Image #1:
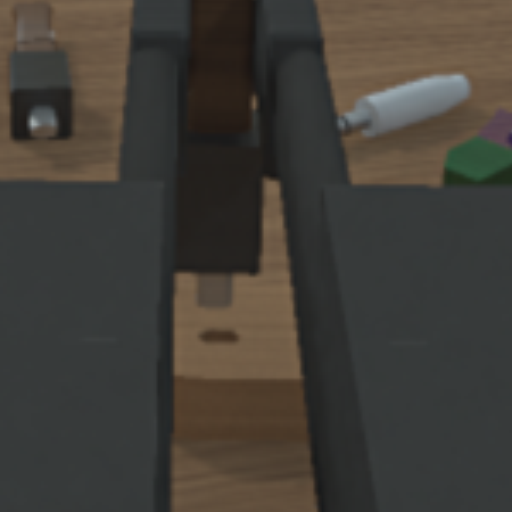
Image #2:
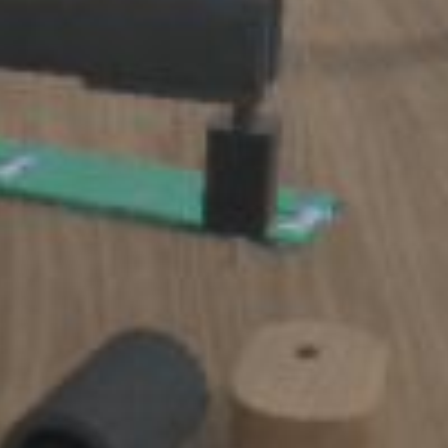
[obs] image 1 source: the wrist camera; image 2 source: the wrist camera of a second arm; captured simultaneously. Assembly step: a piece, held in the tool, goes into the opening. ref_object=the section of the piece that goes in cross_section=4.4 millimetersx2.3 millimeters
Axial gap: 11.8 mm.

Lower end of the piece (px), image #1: (214, 303)
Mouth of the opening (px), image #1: (220, 336)
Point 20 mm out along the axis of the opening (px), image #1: (224, 191)
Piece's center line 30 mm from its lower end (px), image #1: (220, 63)
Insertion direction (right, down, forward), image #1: [-0.02, 0.96, 0.28]
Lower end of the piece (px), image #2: (235, 265)
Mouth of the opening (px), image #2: (306, 351)
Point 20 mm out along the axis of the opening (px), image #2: (316, 225)
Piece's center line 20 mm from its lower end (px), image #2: (244, 136)
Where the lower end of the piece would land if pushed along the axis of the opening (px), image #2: (230, 338)
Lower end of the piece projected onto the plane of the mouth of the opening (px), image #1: (211, 392)
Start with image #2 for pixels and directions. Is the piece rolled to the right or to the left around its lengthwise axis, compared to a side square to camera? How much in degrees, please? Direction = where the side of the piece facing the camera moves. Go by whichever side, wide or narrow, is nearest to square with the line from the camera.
Unclear from this view: probably between 36° left and 34° right. A closer look or another angle would help.
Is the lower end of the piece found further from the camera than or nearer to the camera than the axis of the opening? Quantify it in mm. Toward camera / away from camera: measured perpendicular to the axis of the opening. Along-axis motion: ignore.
Further, 2.7 mm
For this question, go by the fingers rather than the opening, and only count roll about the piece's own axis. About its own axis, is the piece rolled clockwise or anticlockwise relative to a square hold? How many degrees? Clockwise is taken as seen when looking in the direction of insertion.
Hard to tell from this view: probably between 33° clockwise and 3° anticlockwise. I'd look again from closer, or from another side.
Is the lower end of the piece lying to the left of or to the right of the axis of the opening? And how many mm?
Left, 11.5 mm
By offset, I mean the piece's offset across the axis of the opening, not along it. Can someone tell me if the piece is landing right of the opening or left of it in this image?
It's landing left of it.
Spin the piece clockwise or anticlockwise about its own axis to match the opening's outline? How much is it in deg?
Hard to tell from this view: somewhere between 25° clockwise and 11° anticlockwise. A closer look or another angle would help.
